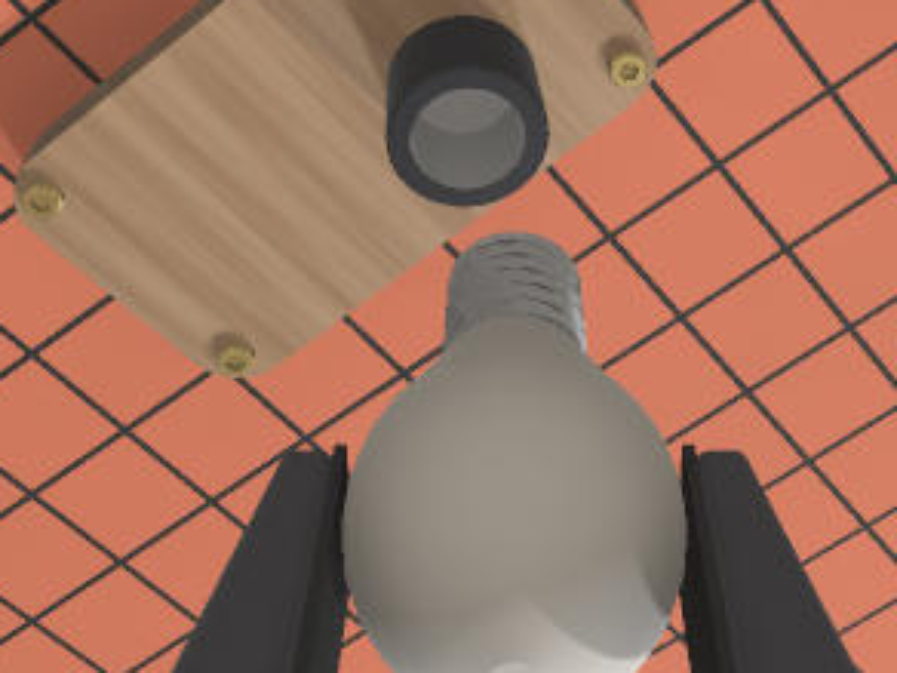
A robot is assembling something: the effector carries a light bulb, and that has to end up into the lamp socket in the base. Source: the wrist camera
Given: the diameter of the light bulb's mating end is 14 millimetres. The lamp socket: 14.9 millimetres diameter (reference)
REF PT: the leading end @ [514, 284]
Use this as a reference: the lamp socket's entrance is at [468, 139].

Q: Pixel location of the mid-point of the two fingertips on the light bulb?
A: [514, 503]
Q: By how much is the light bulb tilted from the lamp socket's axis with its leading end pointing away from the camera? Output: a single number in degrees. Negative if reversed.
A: +1
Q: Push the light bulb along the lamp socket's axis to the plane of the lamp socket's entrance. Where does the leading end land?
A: [491, 121]
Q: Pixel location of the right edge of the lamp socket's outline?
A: [525, 131]
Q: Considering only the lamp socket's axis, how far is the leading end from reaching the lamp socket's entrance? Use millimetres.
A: 33 mm
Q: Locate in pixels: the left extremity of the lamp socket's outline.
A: [410, 147]
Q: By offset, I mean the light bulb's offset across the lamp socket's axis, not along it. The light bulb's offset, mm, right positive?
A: 3 mm
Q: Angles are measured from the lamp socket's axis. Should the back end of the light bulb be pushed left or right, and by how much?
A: Right, 5°
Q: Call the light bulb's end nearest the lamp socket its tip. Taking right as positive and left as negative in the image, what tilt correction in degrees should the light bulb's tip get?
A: -5°
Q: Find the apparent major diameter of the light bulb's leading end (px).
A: 130
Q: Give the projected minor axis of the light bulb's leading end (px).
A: 107
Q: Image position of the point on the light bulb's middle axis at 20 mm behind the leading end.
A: [514, 427]
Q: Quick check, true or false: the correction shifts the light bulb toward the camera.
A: False
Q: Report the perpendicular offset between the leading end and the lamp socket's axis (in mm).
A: 4
